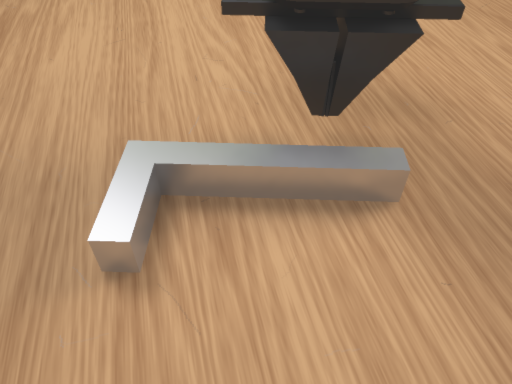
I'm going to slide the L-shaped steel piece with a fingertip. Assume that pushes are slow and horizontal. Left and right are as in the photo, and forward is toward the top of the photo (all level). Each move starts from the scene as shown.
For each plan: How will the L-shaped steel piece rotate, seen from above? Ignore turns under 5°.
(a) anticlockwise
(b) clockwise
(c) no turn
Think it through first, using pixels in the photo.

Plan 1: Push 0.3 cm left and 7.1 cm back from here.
Center of mass: (232, 181)
Path: (323, 108) to (337, 212)
Looking along the push, its line passes 4.3 cm left of the center of mass.
Pushing on the left turns it clockwise.
Answer: b

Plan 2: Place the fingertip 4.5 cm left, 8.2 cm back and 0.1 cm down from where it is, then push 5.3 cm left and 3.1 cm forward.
Center of mass: (232, 181)
Path: (227, 235) to (105, 177)
Looking along the push, its line passes 2.9 cm left of the center of mass.
Pushing on the left turns it clockwise.
Answer: b

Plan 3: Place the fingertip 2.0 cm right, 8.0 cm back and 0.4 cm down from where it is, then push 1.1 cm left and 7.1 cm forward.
Center of mass: (232, 181)
Path: (397, 236) to (341, 124)
Looking along the push, its line passes 5.9 cm right of the center of mass.
Pushing on the right turns it counterclockwise.
Answer: a

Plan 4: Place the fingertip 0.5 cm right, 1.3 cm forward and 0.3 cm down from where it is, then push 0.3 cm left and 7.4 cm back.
Center of mass: (232, 181)
Path: (329, 100) to (345, 199)
Looking along the push, its line passes 4.8 cm left of the center of mass.
Pushing on the left turns it clockwise.
Answer: b

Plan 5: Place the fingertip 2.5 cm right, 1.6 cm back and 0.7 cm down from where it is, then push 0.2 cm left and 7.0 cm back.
Center of mass: (232, 181)
Path: (376, 138) to (407, 252)
Looking along the push, its line passes 6.8 cm left of the center of mass.
Pushing on the left turns it clockwise.
Answer: b
